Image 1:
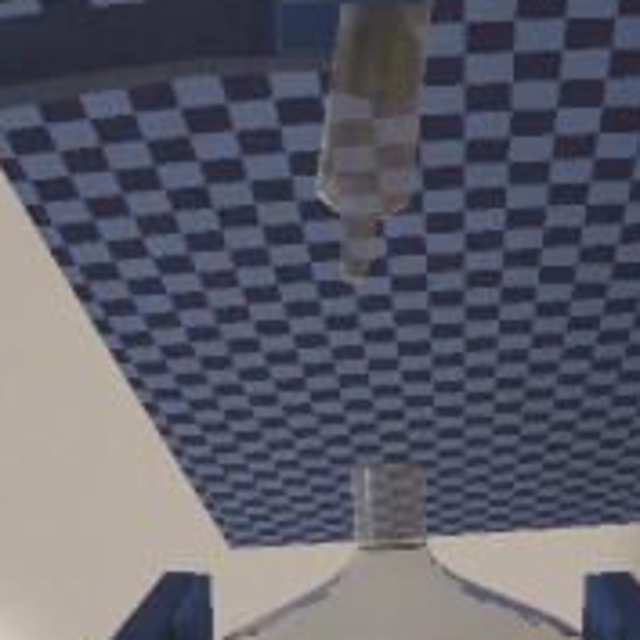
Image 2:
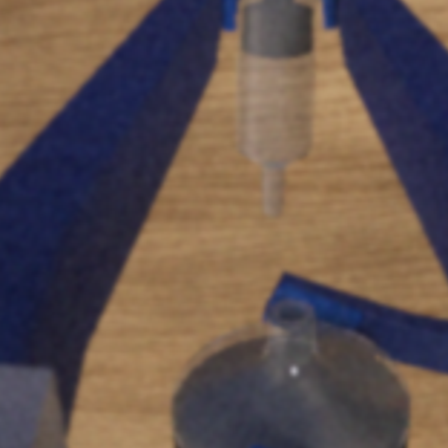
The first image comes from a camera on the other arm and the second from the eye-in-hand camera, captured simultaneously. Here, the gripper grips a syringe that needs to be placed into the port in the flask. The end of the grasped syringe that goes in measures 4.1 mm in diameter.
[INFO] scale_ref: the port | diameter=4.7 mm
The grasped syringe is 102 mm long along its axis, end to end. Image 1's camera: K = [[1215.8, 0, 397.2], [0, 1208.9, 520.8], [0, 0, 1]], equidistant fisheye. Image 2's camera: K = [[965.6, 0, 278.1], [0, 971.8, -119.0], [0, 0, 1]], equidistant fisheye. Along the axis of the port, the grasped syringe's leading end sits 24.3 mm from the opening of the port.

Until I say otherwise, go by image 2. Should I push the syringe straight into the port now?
No. Tilt the syringe's back end 8° towards the camera, pivoting on its leading end. Move the syringe 2.8 mm right and 3.0 mm away from the camera. Then guide it straight in.

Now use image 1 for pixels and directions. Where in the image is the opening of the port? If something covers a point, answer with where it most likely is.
(387, 467)

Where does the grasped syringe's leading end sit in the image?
(352, 280)

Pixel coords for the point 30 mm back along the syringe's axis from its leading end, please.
(378, 67)

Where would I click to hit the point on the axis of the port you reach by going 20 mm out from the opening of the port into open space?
(380, 305)

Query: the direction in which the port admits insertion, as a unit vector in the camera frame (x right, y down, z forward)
[0.04, 0.99, -0.13]

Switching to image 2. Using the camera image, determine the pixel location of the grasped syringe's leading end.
(272, 211)

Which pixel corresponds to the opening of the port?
(290, 312)

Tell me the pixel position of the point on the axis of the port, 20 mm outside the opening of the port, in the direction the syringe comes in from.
(290, 222)

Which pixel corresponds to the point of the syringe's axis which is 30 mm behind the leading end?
(277, 32)

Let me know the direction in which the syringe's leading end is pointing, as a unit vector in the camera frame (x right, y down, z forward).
[-0.03, 0.99, 0.13]

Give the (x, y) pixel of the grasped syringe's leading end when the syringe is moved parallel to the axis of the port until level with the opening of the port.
(274, 324)

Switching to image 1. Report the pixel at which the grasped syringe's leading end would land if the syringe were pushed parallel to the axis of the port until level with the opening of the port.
(360, 472)
